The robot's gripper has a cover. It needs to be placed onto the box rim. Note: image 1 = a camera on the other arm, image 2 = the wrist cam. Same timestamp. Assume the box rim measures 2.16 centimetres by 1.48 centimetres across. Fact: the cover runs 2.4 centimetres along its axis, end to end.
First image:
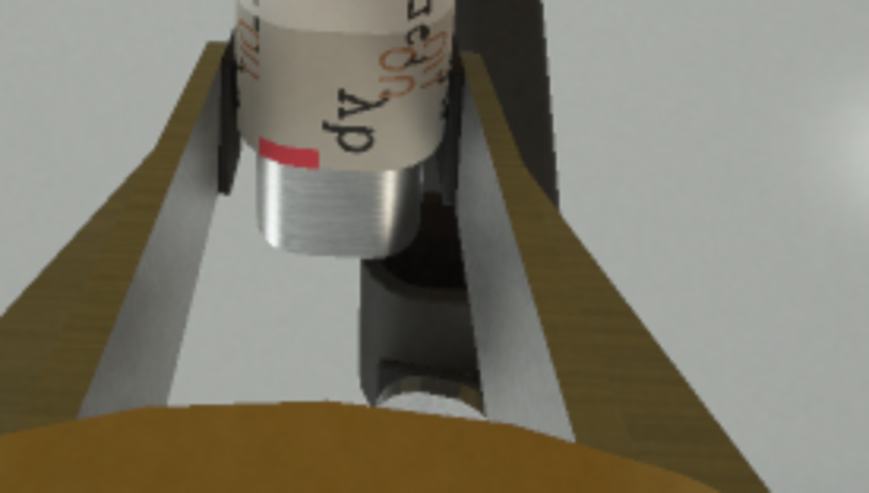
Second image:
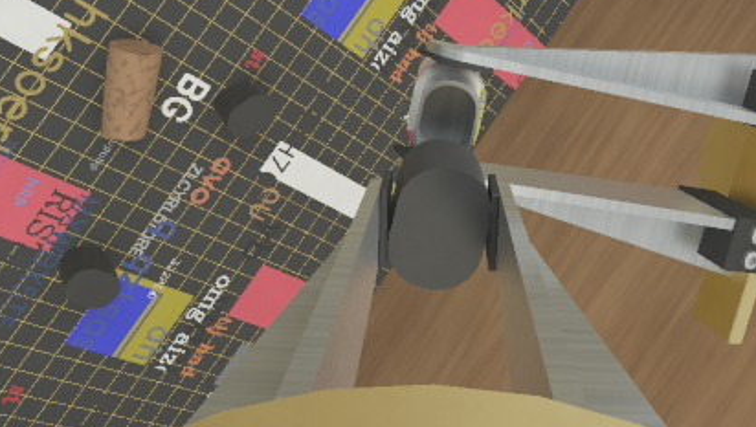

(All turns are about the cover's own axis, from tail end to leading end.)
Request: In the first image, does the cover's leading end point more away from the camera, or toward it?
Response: Toward

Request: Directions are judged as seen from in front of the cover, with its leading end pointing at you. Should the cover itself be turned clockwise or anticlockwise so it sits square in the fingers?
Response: Clockwise

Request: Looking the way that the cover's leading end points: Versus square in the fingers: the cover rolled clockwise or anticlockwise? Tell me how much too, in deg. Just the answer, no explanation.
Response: Clockwise, 11°

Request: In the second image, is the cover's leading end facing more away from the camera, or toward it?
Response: Away

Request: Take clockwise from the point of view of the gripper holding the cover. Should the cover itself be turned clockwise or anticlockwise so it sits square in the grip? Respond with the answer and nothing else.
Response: Anticlockwise
